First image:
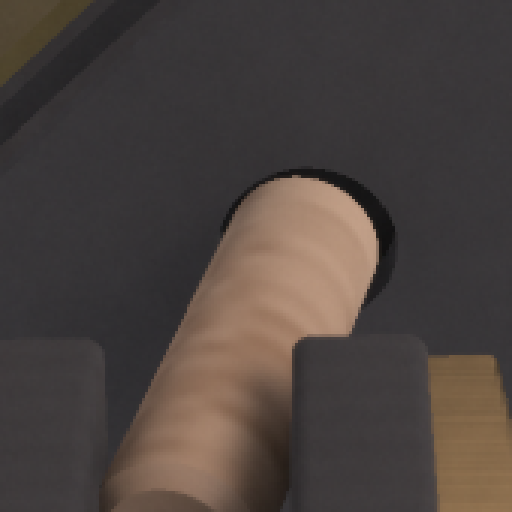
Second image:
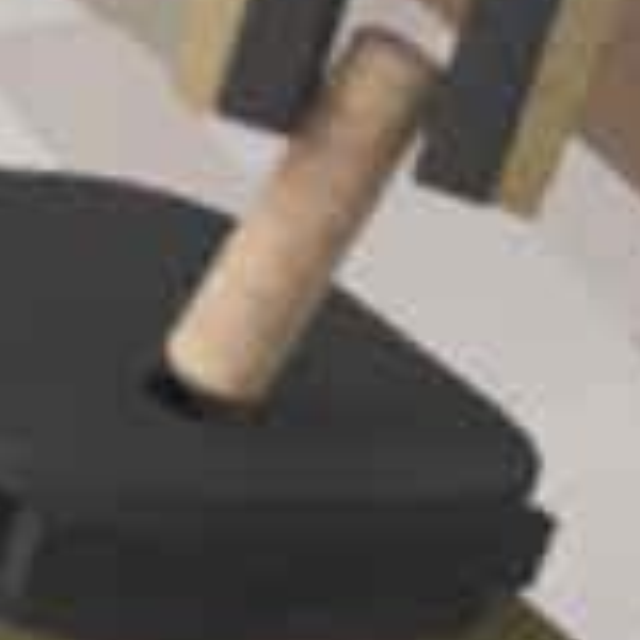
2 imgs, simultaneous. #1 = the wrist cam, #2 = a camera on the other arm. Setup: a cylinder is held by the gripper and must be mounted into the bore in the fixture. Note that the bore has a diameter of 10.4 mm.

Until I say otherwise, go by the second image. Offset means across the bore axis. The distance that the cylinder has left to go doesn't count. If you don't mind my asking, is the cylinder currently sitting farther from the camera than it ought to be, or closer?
closer
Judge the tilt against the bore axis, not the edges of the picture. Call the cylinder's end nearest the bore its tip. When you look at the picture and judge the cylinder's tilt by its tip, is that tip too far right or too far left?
The tip is too far left.
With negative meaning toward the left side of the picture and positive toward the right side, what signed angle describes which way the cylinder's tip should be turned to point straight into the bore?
+12°
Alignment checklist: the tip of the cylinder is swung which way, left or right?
left
